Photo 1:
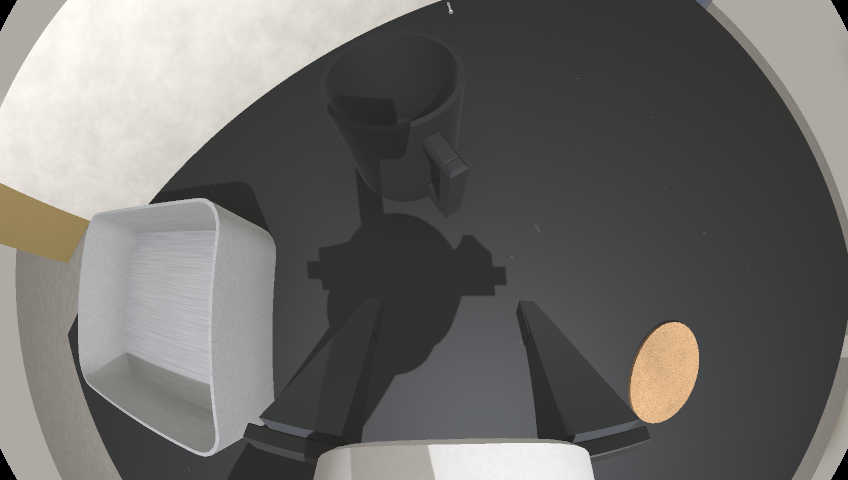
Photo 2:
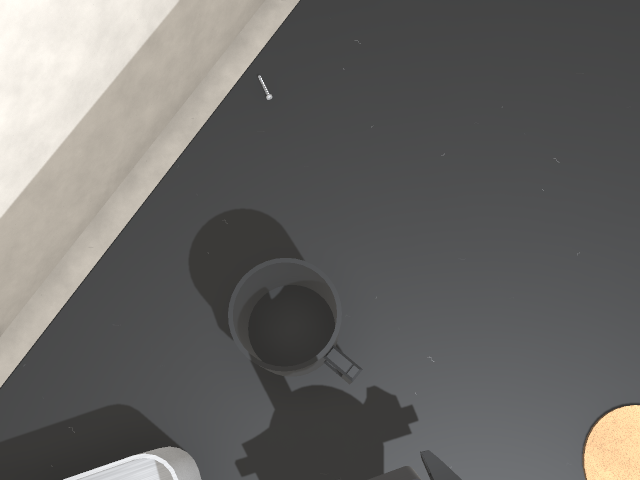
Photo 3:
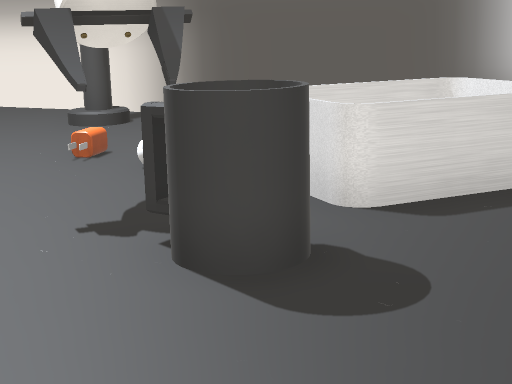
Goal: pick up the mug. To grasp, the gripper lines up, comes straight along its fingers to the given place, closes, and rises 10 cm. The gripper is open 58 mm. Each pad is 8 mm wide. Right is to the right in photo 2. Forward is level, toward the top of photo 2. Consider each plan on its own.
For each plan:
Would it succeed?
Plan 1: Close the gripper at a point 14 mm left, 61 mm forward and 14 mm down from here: No
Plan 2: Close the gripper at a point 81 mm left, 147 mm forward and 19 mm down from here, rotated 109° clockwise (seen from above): No
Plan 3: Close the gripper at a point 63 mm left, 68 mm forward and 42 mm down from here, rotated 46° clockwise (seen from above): No
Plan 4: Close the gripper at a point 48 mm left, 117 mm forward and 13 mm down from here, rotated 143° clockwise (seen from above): Yes
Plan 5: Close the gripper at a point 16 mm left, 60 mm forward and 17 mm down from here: No
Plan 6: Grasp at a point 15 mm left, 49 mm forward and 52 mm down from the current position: No
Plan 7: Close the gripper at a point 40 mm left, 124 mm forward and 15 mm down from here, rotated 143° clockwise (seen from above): Yes
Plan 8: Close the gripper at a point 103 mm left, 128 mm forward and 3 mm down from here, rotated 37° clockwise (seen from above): Yes
